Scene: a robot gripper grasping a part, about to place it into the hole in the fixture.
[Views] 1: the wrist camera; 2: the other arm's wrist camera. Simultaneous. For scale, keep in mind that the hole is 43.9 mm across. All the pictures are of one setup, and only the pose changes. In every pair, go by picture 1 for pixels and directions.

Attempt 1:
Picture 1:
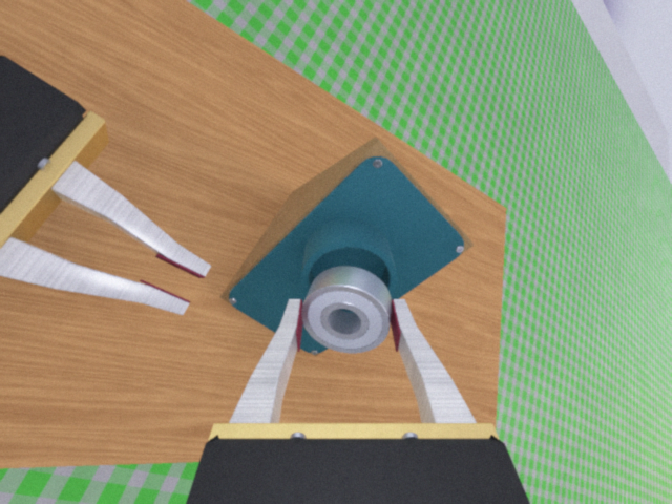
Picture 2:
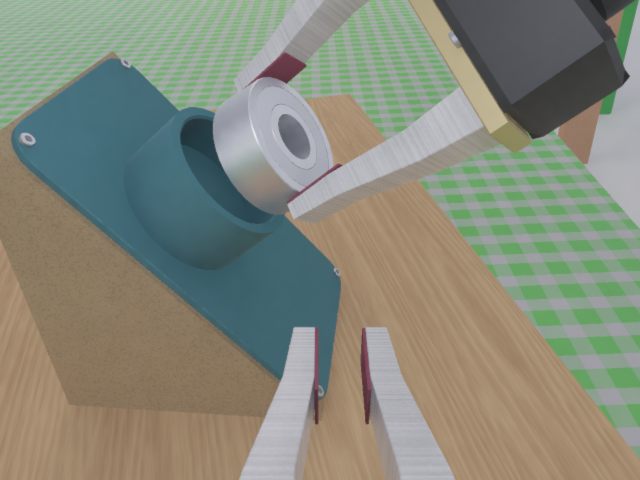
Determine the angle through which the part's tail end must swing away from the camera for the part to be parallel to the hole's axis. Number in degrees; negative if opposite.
3
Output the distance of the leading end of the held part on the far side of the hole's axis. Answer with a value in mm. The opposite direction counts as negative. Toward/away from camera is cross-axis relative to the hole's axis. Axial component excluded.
5
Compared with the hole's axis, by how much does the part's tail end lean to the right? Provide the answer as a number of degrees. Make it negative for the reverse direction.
-11
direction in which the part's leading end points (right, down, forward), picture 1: [0.19, -0.51, 0.84]

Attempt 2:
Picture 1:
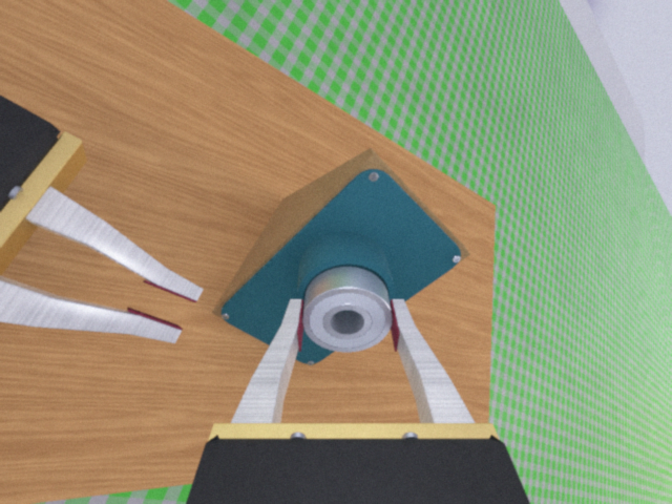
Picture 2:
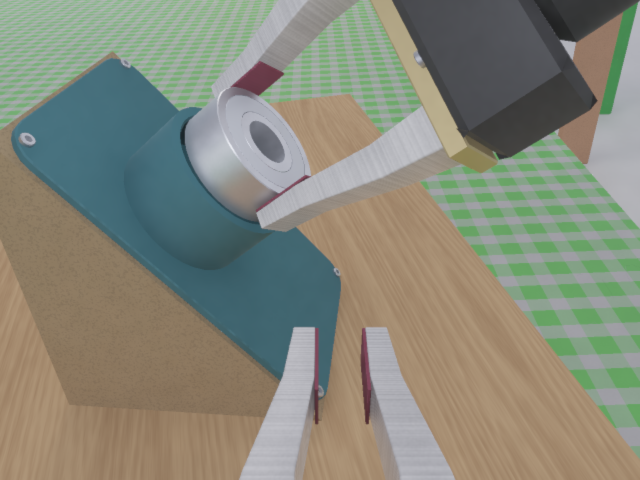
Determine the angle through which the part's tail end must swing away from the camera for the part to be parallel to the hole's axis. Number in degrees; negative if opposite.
2
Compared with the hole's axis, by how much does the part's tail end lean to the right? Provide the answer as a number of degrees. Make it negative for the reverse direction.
-2
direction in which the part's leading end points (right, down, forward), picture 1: [0.00, -0.54, 0.84]

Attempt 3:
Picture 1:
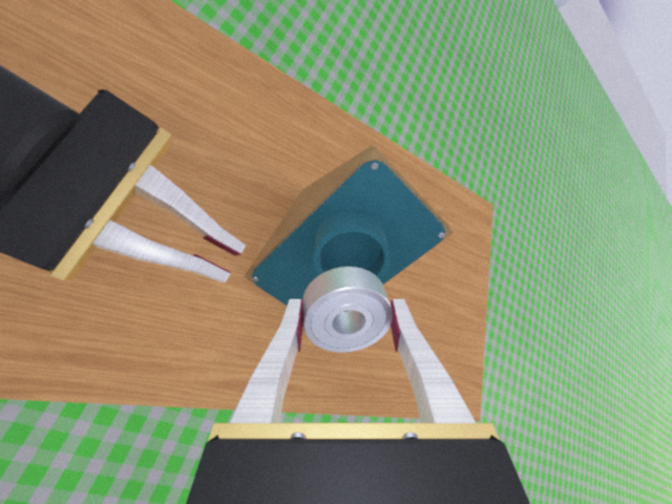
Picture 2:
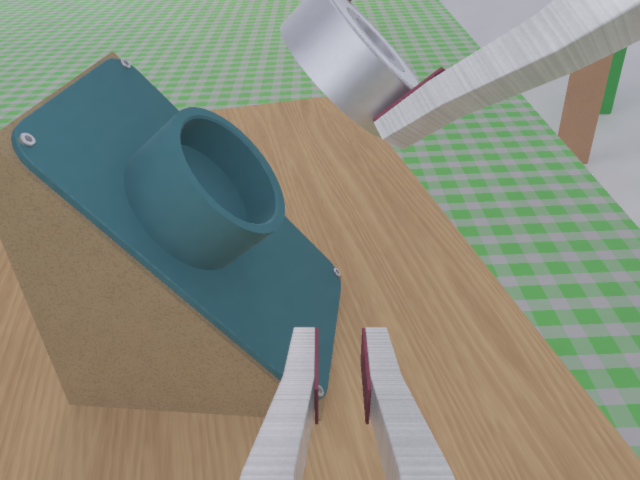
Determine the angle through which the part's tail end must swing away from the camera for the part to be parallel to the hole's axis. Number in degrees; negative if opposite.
-1
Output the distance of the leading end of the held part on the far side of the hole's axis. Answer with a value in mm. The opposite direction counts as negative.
-11
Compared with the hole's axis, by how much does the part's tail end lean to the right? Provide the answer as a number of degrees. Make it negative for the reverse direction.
7
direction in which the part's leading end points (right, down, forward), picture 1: [-0.12, -0.55, 0.83]
